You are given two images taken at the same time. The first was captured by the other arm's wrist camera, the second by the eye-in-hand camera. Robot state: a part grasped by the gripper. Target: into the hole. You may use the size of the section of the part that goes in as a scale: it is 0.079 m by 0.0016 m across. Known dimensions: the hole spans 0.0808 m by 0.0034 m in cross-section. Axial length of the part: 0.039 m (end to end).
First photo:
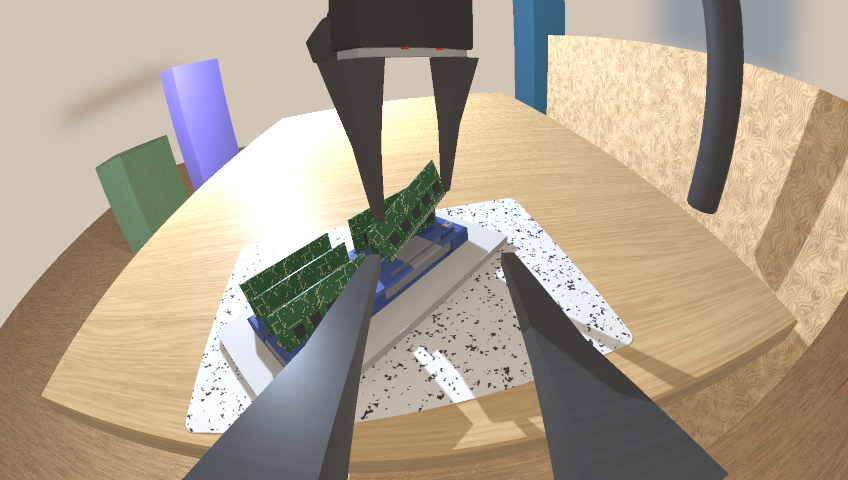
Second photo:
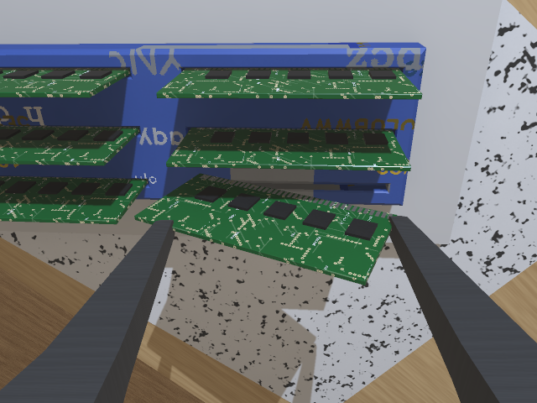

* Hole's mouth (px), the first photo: (426, 248)
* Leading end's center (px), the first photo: (419, 226)
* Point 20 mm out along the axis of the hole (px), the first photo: (424, 228)
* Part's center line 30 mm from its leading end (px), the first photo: (405, 202)
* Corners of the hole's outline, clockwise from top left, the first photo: (390, 272), (453, 226), (456, 227), (393, 274)
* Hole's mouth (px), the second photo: (289, 186)
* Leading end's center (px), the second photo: (288, 193)
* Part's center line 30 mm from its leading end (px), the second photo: (249, 233)
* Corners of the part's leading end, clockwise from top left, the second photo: (203, 173), (392, 213), (391, 217), (204, 177)
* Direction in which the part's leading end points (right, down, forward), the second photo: [0.45, -0.43, 0.78]
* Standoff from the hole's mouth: 18.7 mm
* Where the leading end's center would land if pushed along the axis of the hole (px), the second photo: (290, 172)
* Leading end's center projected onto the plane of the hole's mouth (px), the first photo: (421, 245)
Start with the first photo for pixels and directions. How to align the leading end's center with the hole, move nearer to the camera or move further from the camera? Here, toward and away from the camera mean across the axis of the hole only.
Nearer
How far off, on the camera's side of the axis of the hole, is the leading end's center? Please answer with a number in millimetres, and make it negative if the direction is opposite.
-4.7
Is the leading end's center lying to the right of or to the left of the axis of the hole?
Left
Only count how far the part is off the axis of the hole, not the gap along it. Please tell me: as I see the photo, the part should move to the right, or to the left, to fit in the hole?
To the right
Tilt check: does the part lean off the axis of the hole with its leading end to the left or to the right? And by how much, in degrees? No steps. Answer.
Right, 16 degrees
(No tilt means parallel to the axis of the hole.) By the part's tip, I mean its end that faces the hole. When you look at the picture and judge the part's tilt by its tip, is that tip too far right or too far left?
The tip is too far right.
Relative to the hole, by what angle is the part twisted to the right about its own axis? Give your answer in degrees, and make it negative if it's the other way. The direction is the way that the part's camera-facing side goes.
0
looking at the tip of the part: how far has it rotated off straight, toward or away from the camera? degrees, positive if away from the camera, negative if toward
+16°
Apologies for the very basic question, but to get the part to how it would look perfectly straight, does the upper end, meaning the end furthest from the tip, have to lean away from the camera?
Yes
